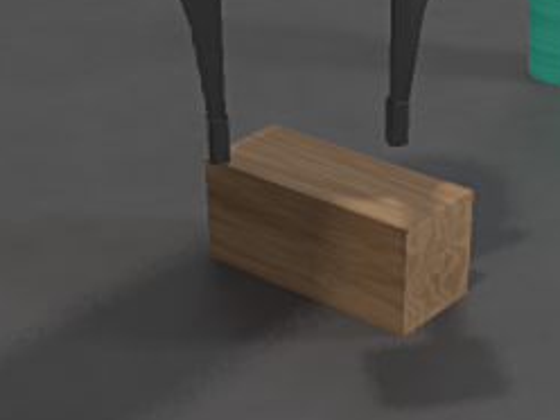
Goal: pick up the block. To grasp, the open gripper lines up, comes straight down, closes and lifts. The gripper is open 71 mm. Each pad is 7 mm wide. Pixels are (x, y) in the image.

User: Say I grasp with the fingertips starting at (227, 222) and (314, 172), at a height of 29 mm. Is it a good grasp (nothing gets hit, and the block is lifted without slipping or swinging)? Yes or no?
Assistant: Yes
